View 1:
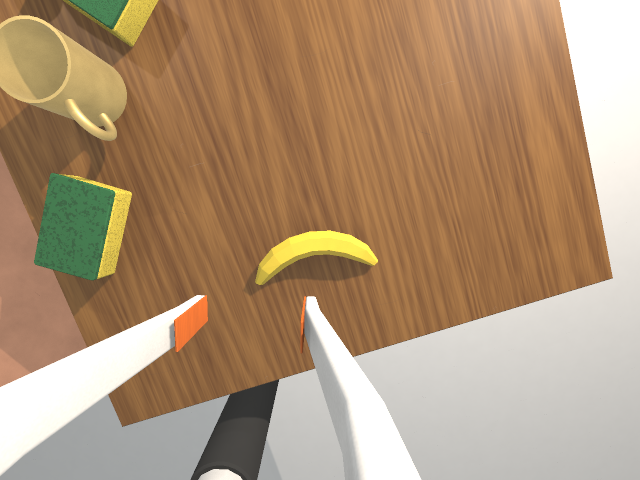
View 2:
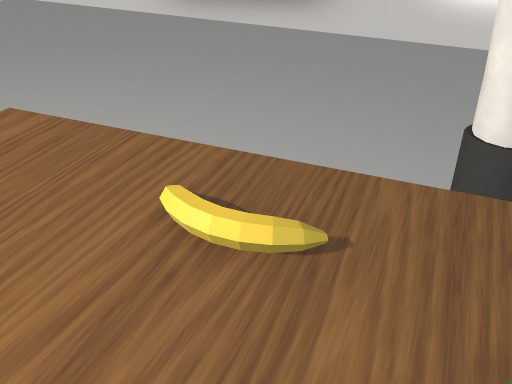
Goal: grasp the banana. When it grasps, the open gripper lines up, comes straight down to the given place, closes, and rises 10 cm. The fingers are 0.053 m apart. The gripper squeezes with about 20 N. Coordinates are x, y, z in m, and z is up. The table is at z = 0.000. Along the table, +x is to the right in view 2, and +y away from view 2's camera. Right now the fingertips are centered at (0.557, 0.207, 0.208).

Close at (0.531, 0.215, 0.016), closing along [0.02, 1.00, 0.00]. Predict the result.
It slips out of the fingers as they lift.
